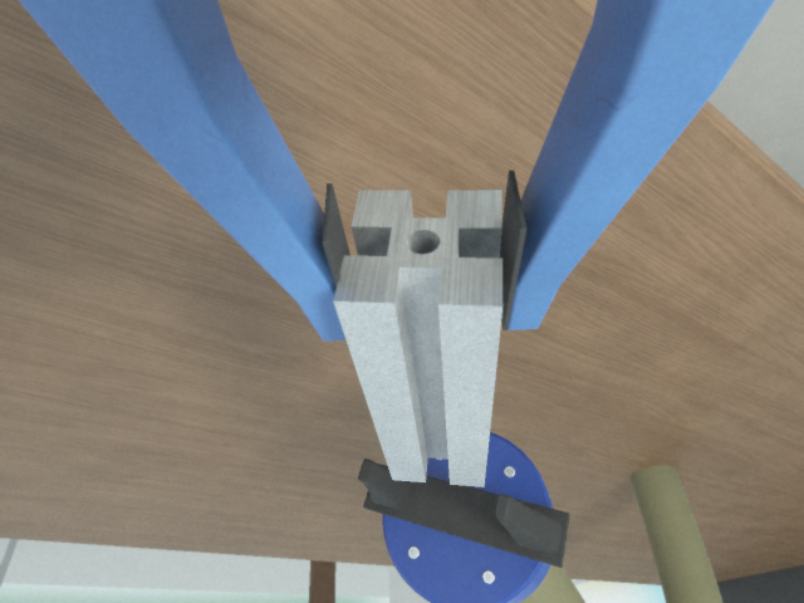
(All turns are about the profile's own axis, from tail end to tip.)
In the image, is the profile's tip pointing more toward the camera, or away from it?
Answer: Away
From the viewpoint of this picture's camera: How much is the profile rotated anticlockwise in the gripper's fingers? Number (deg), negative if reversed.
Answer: -7
